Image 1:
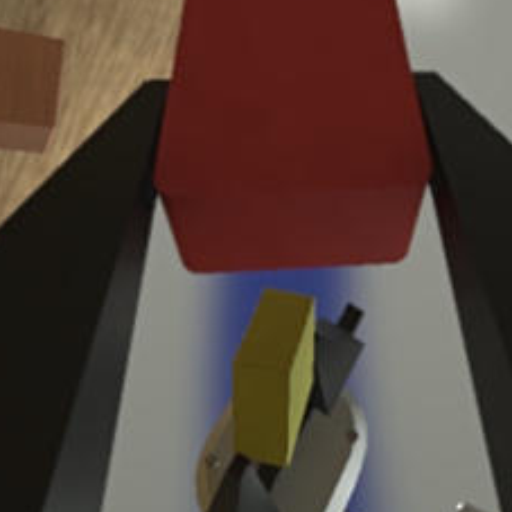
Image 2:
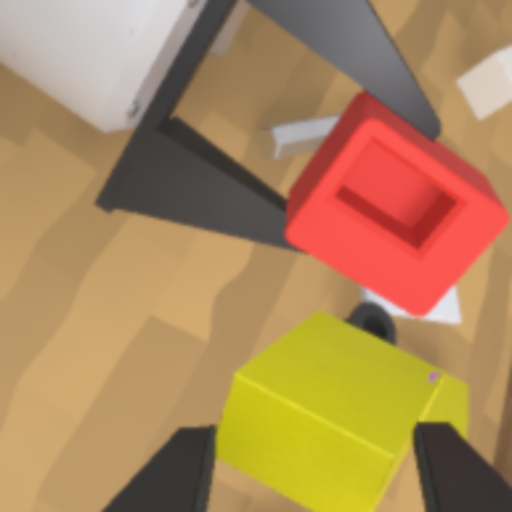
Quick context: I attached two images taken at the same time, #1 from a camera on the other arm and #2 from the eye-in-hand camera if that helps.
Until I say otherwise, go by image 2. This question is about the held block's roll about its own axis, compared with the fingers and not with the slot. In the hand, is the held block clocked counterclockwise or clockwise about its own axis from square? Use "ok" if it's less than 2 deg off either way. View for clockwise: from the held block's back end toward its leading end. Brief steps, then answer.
Across its leading end, its midline runs from (307, 343) to (431, 405)
Square in the fingers, that would run from (303, 364) to (436, 383)
So it's rolled about 20° clockwise
Answer: clockwise

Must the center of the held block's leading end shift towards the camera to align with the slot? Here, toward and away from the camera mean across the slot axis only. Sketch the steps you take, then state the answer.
Image 2: leading end at (368, 373), slot at (397, 201)
Image 1: leading end at (276, 326), slot at (323, 167)
Let g be the gap along the axis, d the offset away from image 2's camera, and s the offset to the right in image 2
s ≈ -14.0 mm
In image 2 it looks 30.3 mm out along the axis: 0.4 g + 0.91 d + 0.08 s = 30.3
In image 1 it looks 43.8 mm out along the axis: 0.51 g - 0.56 d - 0.65 s = 43.8
Solving: g = 71.5 mm, d = 3.1 mm
Answer: yes

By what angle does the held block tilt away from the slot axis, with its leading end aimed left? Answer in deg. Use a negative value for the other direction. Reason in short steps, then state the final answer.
Leading end at (368, 373)
30 mm back along its center line: (306, 444)
If it were straight, that would be at (381, 487)
The difference has a component of 63.9 px left
At about 6.34 px/mm, that's 63.9 / 6.34 = 10.1 mm
Its back end leans asin(10.1 / 30) = 20° that way, so its leading end points right
Answer: -20

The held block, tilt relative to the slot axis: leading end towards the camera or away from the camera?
away

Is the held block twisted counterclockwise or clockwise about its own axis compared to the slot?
counterclockwise

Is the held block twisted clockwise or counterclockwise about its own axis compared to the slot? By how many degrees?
17 deg counterclockwise

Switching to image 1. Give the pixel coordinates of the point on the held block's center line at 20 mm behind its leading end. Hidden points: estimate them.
(275, 380)

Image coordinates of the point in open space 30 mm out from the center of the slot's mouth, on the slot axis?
(321, 232)

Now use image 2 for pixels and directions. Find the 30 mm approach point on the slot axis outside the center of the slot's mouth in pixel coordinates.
(410, 250)

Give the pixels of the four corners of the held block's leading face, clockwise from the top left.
(319, 308), (446, 371), (415, 437), (295, 375)

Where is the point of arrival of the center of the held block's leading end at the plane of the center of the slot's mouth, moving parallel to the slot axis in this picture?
(350, 221)

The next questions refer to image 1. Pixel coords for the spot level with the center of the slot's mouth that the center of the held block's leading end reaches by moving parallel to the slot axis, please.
(264, 202)

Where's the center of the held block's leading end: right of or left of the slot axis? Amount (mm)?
12.2 mm left

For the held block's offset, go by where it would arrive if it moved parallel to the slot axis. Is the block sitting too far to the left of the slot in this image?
Yes

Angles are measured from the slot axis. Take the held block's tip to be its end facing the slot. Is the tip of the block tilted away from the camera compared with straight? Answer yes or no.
yes

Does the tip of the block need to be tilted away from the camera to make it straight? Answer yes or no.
no
